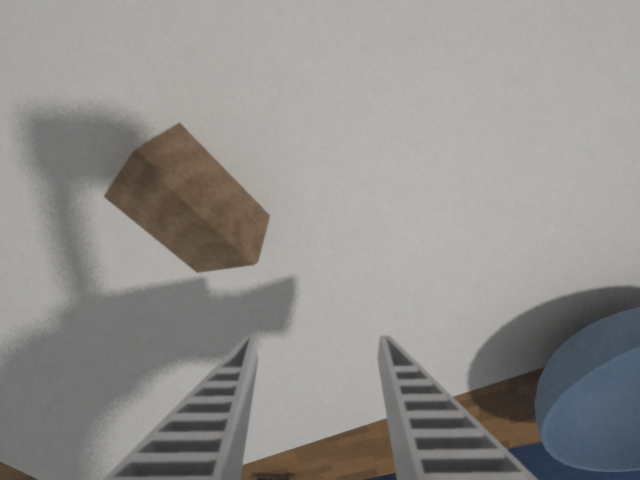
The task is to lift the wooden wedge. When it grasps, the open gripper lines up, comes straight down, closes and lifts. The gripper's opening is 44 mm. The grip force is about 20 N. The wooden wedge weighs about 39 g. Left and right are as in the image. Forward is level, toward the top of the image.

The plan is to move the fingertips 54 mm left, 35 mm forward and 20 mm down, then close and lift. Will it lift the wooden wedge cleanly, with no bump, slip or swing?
No.
